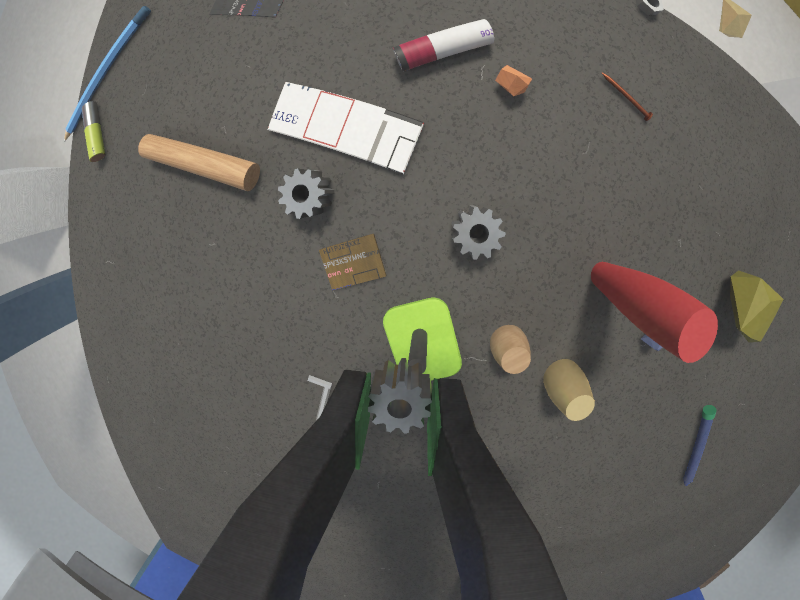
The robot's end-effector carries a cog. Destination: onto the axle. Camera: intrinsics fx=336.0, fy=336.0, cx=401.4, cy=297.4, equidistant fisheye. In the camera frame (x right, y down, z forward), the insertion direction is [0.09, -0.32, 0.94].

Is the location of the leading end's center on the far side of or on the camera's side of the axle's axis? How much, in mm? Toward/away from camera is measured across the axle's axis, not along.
camera's side, 0.6 mm

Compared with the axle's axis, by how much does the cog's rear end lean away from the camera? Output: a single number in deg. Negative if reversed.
0

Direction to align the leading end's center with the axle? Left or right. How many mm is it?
right, 5.7 mm

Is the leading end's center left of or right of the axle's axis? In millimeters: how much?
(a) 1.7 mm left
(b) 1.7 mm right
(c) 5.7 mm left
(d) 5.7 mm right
c

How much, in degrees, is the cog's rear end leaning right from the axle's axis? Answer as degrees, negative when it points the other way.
2
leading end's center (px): (401, 383)
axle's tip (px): (416, 367)
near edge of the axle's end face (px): (417, 358)
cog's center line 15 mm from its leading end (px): (399, 405)
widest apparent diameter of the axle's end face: 19 px
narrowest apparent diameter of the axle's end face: 16 px
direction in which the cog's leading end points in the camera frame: [0.05, -0.32, 0.95]
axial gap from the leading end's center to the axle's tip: 16.7 mm
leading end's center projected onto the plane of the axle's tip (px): (404, 364)
